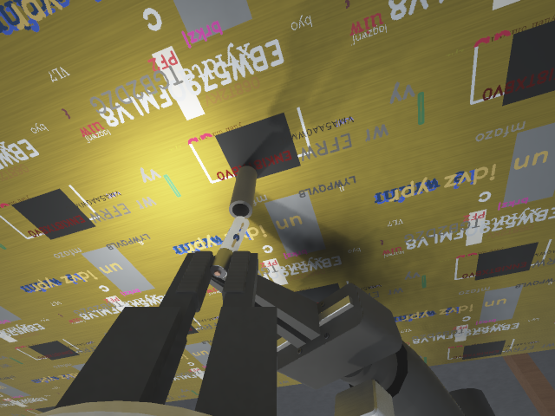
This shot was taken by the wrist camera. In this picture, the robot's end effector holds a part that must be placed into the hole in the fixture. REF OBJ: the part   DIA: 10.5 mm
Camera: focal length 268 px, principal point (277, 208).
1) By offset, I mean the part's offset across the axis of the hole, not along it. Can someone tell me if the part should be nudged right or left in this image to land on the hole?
It should be nudged left.
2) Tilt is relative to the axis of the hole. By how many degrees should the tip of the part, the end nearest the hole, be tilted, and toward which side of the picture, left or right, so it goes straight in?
11° to the left
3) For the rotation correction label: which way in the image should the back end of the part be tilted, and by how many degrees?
Right, 11°
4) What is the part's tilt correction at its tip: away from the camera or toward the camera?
The tip needs 3° away from the camera.
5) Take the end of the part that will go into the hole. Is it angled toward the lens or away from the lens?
Toward the lens
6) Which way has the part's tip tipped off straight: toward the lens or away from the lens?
Toward the lens, by 3°.
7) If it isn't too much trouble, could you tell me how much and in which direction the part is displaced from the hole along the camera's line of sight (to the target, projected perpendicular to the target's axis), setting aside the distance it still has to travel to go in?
3.5 mm away from the camera
